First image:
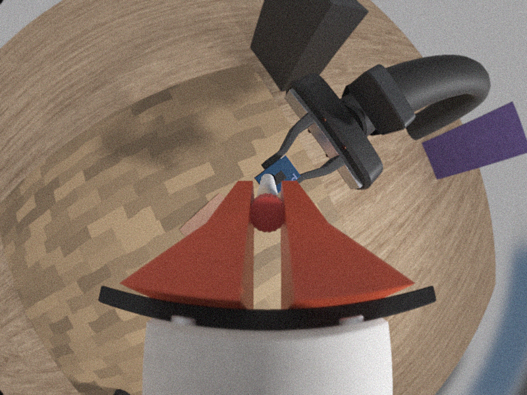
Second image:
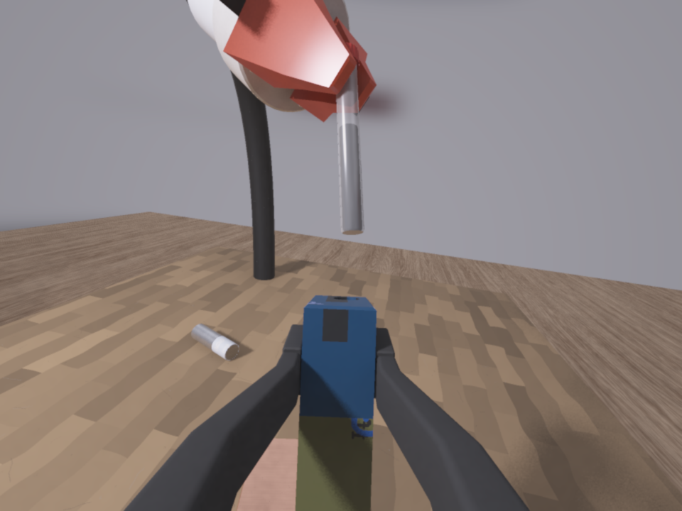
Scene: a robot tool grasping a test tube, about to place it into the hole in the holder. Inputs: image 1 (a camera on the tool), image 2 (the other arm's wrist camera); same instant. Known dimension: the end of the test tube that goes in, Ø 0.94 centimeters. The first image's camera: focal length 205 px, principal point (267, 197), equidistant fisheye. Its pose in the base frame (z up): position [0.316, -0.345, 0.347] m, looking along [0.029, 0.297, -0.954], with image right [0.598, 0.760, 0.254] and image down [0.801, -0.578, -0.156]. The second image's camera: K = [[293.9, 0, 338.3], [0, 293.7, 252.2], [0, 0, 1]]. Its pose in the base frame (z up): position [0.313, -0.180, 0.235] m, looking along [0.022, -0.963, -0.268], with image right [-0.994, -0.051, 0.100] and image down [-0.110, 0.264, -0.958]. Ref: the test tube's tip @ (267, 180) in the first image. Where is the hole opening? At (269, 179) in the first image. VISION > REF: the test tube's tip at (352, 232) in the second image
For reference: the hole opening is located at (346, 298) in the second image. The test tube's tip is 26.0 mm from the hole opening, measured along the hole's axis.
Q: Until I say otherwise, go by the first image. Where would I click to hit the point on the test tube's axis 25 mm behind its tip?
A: (267, 185)
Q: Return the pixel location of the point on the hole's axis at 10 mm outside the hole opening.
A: (270, 179)
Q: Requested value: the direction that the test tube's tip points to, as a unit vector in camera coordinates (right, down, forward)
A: [0.00, -0.22, 0.98]
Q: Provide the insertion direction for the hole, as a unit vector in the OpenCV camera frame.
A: [-0.05, -0.09, 0.99]
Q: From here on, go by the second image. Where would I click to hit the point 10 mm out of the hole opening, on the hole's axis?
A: (347, 272)
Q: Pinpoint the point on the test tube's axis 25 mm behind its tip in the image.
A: (350, 173)
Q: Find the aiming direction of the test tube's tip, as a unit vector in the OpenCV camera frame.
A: [0.03, 0.99, -0.16]
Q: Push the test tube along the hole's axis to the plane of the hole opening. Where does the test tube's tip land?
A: (350, 297)
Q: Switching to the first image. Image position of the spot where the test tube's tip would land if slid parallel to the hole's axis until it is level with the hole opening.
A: (265, 179)
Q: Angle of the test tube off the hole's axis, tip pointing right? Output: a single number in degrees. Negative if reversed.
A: 3
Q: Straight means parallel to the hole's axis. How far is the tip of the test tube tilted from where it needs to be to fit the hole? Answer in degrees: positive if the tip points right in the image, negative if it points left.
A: +3°
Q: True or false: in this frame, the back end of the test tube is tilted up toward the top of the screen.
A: False
